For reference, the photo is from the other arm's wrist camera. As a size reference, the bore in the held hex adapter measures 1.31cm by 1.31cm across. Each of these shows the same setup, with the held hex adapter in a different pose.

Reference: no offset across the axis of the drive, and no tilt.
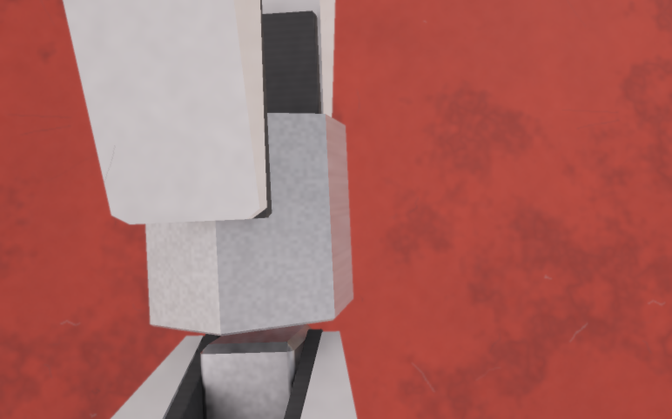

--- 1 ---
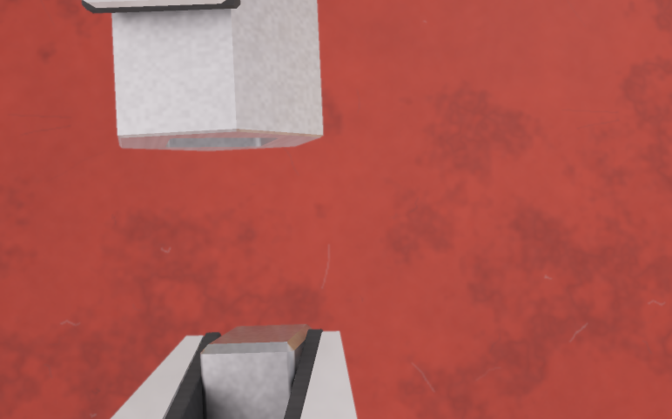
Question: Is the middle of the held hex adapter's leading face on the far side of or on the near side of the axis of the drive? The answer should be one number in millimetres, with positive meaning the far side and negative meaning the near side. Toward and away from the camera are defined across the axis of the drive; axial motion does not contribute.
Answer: -3.0
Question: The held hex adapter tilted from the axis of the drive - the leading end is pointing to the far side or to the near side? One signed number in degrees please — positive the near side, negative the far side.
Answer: 0
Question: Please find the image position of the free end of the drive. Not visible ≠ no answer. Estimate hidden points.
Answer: [260, 333]
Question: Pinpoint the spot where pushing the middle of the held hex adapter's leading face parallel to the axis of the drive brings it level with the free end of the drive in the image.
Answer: [229, 341]

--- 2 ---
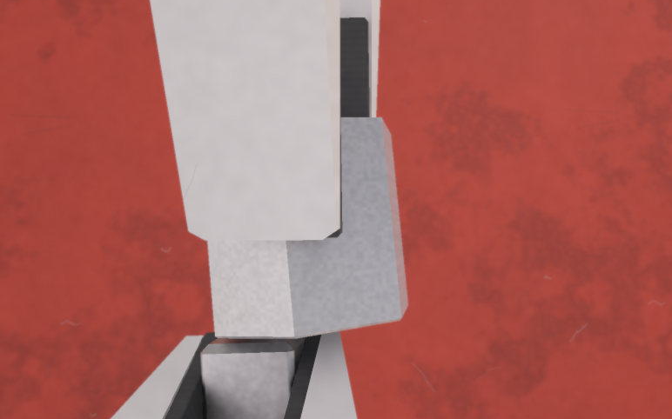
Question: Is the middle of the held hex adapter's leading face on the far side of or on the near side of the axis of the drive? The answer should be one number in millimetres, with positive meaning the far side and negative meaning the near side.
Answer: -2.0
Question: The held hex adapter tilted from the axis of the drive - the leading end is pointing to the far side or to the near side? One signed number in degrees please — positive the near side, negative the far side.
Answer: 5
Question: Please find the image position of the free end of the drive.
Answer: [260, 333]
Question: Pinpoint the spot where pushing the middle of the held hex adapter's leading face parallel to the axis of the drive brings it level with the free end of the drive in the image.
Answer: [319, 331]

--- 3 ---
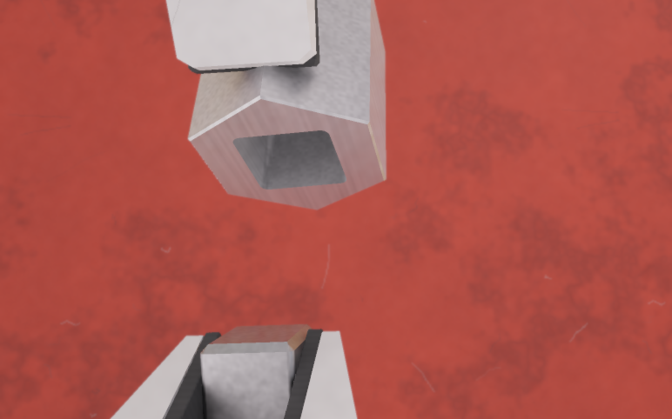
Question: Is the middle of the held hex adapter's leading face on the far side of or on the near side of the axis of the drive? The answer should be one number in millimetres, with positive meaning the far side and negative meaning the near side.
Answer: -1.3
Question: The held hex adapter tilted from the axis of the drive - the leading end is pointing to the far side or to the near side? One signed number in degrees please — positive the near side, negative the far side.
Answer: 31
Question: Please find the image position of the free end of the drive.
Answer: [260, 333]
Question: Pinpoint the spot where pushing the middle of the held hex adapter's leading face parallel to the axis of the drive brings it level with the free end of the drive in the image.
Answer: [300, 331]

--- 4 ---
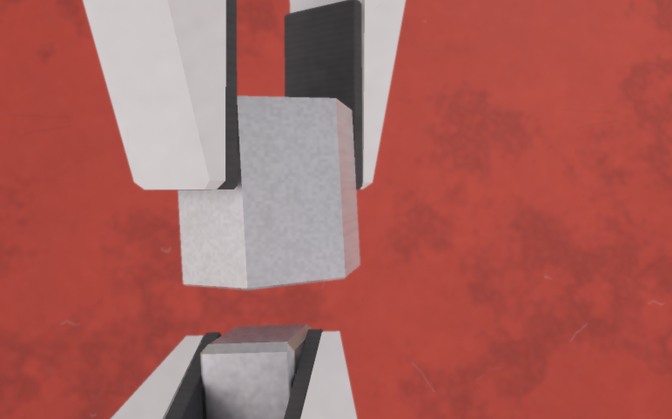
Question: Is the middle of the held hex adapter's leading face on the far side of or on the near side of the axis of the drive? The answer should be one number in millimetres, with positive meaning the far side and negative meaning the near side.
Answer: 10.8
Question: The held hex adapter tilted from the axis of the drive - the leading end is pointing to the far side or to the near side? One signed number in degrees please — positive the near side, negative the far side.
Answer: 0
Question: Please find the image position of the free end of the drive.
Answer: [260, 333]
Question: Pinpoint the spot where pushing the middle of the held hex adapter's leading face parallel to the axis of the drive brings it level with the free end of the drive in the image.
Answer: [279, 317]

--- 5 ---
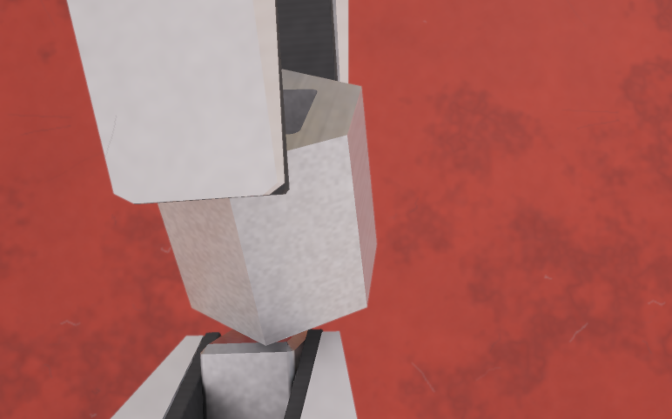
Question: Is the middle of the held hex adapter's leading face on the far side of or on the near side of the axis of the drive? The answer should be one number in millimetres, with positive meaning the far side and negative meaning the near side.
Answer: 2.8
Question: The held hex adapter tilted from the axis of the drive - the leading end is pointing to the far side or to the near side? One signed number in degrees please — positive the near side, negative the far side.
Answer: -32
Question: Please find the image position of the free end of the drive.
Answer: [260, 333]
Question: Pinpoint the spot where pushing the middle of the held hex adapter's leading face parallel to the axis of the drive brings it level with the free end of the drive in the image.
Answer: [292, 326]

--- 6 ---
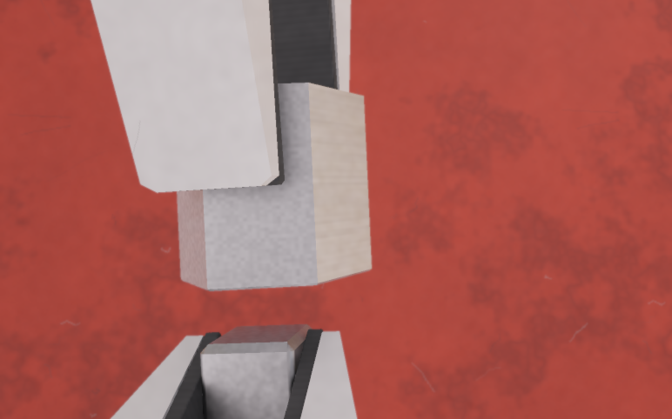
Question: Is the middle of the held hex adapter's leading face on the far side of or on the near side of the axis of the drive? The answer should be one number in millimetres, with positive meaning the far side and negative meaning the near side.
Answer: 4.8
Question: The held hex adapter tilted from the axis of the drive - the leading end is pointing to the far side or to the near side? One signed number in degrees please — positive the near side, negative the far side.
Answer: 0
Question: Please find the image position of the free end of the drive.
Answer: [260, 333]
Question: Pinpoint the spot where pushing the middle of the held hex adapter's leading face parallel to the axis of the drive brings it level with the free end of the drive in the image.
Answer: [279, 324]

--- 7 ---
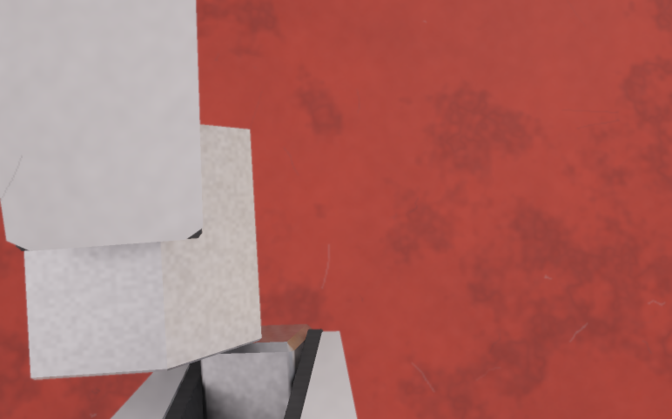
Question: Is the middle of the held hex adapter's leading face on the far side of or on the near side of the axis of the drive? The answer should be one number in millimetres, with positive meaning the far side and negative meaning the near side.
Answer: -5.5
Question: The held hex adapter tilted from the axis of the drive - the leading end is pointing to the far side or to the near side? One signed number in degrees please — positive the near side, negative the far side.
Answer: 1
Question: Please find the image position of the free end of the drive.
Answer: [260, 333]
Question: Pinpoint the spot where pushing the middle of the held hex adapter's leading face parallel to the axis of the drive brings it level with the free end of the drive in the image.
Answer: [148, 356]
